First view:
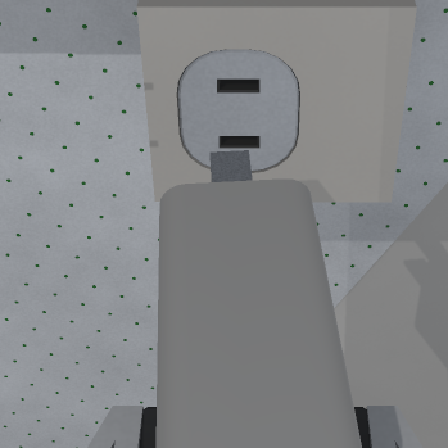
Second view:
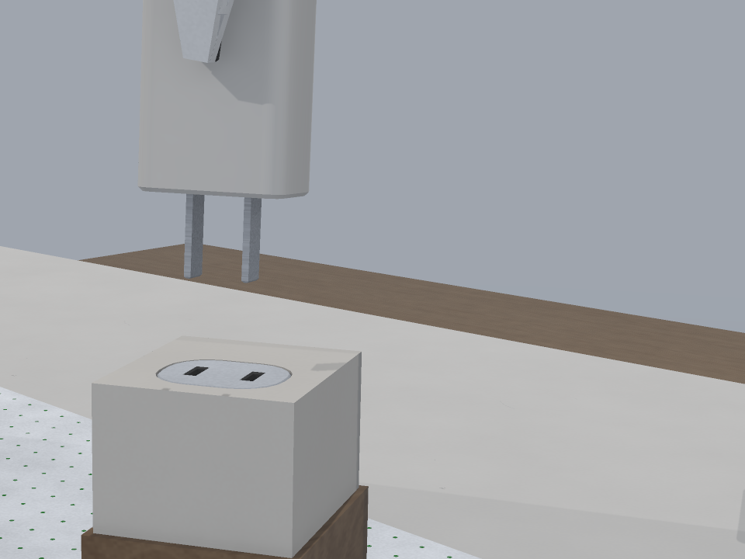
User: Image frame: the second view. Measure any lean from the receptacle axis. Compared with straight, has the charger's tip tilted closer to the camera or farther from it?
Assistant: Closer to the camera.
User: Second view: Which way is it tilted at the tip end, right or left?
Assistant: left
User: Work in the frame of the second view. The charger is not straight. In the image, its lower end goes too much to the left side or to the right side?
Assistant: left
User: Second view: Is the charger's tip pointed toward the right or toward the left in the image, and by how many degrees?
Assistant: Toward the left, 2°
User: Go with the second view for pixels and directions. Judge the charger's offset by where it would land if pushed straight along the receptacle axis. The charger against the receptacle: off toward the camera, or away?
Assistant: toward the camera
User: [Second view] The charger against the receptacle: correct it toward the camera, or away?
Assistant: away
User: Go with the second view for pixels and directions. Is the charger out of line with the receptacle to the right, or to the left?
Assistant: left
